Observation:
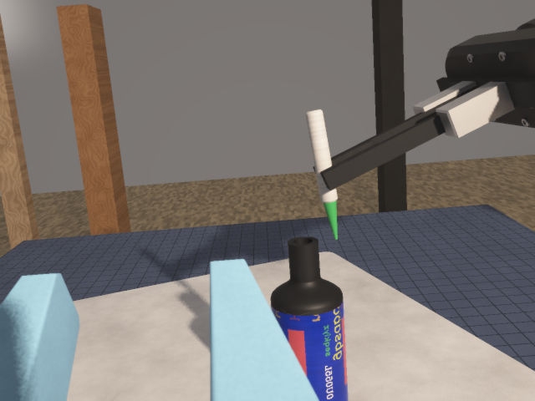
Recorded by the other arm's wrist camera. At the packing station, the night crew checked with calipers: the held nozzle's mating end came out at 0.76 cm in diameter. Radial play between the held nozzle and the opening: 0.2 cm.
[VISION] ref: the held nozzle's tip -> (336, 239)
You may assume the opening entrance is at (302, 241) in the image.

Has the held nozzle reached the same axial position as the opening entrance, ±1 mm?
No
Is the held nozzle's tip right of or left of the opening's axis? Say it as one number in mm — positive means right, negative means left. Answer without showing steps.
+19.2
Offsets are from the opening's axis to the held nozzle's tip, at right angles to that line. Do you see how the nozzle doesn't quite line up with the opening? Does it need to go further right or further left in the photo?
It needs to go further left.
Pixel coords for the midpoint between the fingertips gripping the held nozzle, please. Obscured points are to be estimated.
(321, 178)
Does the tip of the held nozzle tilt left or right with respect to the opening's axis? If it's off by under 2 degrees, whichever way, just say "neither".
Right
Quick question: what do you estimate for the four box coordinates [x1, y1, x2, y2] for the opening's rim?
[293, 238, 312, 244]
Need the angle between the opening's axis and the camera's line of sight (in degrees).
73 degrees
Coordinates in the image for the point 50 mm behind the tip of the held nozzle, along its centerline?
(320, 151)
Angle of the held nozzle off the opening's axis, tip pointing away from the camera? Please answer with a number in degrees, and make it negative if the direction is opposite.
-3
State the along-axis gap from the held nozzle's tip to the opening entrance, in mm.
5.8 mm
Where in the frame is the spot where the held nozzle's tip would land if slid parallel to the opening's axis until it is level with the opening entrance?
(336, 249)
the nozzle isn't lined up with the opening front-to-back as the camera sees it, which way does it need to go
back, away from the camera
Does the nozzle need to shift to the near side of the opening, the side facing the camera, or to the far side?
far
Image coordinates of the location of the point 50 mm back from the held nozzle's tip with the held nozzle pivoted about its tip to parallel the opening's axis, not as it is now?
(331, 150)
